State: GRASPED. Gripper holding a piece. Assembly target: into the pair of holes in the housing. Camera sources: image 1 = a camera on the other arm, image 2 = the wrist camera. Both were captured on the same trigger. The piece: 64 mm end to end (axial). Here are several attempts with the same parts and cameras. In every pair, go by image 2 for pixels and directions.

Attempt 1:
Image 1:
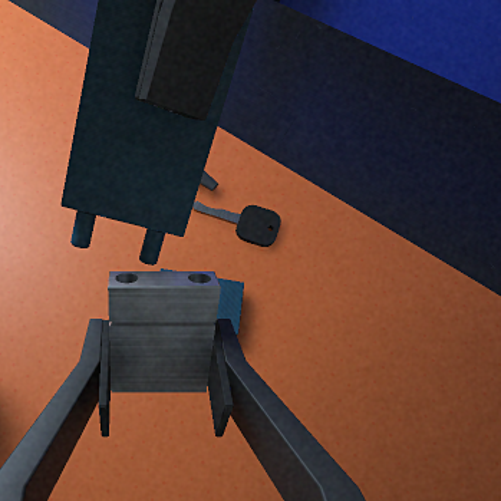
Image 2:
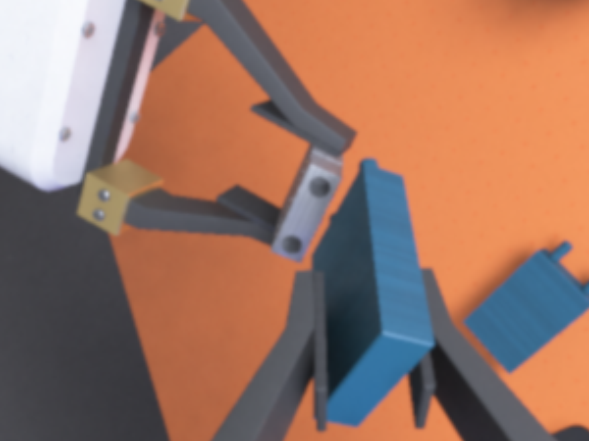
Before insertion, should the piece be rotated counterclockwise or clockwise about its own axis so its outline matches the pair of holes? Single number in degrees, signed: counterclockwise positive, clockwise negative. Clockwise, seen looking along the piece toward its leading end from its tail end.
-1
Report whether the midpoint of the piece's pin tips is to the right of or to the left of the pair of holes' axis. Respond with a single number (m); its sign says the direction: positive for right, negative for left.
0.0130
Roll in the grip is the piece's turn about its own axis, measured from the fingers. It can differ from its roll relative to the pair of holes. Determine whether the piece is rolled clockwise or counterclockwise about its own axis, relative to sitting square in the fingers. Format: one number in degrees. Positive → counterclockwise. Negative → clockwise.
-23
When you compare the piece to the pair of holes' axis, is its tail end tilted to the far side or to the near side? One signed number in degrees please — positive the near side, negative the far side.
-17
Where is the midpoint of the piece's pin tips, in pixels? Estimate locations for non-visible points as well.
[352, 192]
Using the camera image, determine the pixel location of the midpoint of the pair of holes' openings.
[305, 216]

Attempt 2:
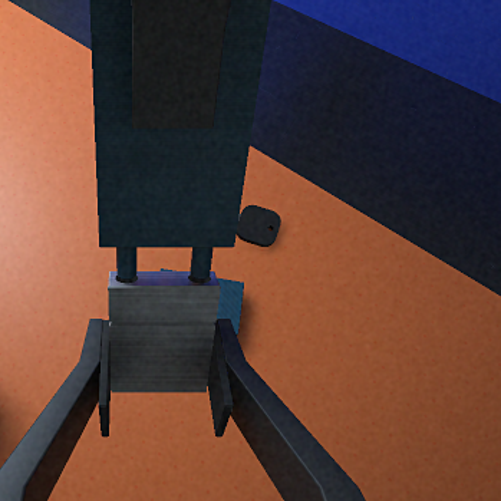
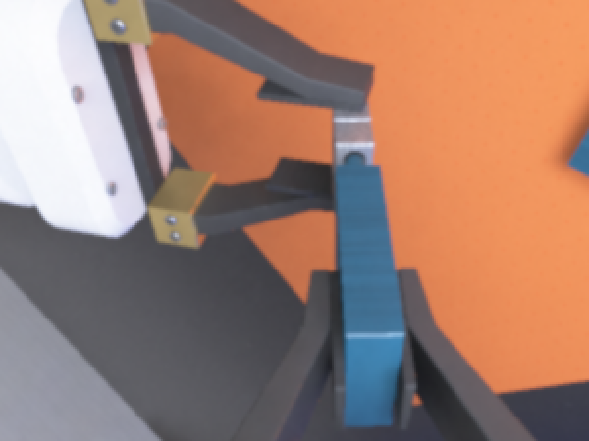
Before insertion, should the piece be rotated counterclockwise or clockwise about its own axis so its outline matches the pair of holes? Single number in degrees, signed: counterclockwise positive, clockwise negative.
0
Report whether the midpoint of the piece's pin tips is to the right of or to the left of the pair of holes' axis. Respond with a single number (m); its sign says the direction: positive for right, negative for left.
0.0000
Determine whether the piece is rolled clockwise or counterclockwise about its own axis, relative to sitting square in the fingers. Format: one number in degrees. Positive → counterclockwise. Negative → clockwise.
0
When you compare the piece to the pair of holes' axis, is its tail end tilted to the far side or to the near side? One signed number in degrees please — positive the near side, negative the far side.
0
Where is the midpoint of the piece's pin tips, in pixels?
[353, 192]
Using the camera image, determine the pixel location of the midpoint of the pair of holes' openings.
[353, 190]

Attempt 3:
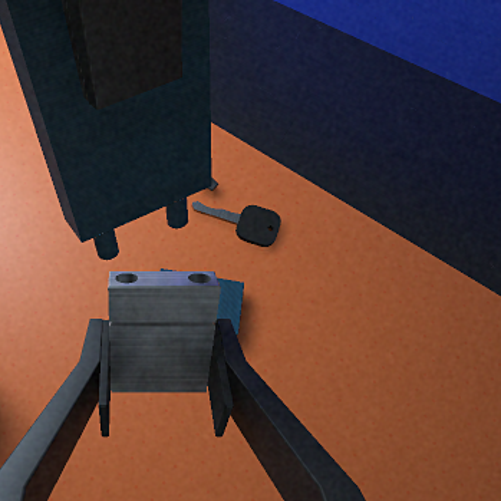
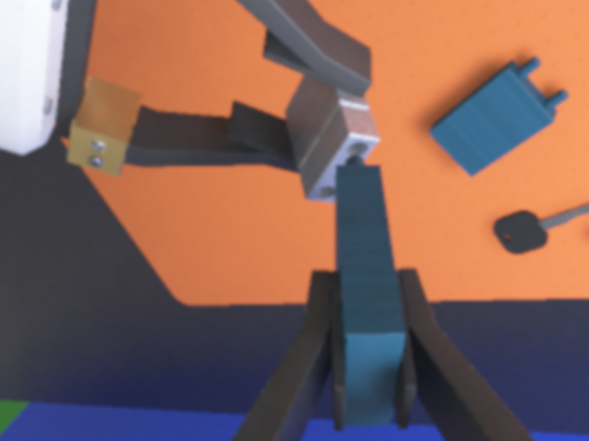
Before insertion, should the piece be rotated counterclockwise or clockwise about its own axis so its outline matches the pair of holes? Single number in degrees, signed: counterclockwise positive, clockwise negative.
-24
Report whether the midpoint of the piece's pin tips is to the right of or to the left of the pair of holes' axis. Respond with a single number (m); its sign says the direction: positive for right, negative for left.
0.0018
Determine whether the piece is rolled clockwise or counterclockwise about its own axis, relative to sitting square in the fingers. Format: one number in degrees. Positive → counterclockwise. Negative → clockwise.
0
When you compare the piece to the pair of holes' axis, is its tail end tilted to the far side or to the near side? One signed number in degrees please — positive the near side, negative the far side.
18
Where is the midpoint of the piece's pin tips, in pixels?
[353, 192]
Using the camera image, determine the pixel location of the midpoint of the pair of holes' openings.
[341, 171]

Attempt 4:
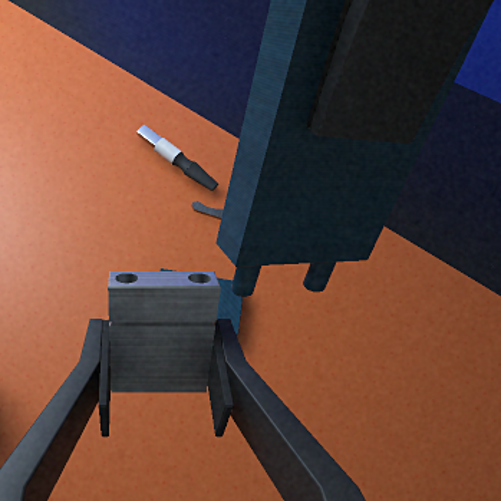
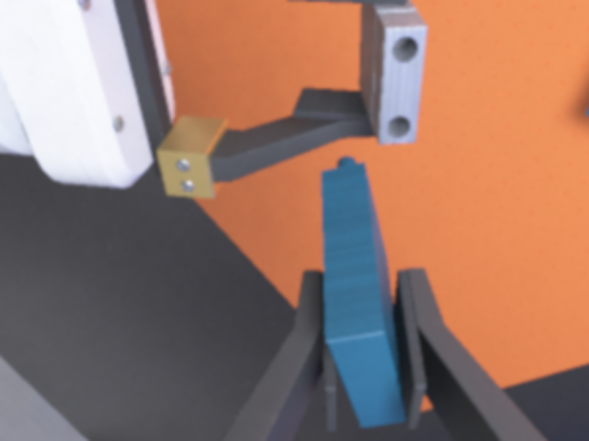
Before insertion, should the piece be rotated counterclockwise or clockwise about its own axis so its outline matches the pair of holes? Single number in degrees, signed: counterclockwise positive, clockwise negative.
-13
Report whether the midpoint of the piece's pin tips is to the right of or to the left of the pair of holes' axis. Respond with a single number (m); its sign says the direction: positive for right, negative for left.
-0.0204
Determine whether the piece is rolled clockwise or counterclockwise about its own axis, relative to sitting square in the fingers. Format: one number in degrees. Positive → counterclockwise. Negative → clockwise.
13
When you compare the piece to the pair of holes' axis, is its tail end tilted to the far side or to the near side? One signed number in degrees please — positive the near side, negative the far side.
-3
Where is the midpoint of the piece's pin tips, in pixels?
[354, 192]
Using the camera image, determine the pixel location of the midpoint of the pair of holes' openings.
[401, 90]

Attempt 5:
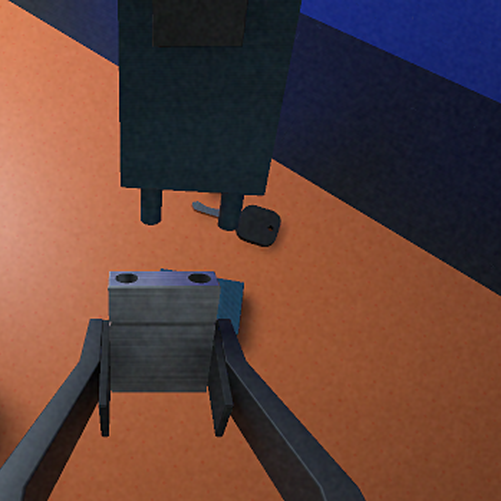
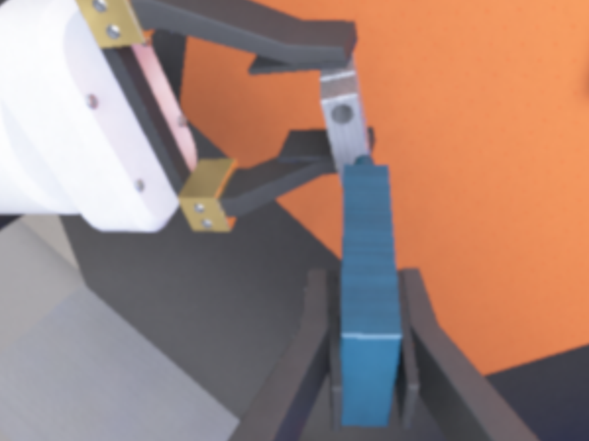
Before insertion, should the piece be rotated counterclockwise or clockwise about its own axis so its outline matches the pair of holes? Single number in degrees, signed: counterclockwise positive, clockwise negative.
12
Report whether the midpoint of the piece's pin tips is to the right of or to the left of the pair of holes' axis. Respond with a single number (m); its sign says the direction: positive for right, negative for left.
0.0026
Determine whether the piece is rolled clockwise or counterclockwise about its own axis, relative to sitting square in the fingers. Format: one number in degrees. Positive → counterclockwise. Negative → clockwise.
0
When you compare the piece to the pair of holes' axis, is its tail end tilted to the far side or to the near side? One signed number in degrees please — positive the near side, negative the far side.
0
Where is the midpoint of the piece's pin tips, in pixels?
[362, 191]
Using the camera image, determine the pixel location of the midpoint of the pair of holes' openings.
[348, 144]
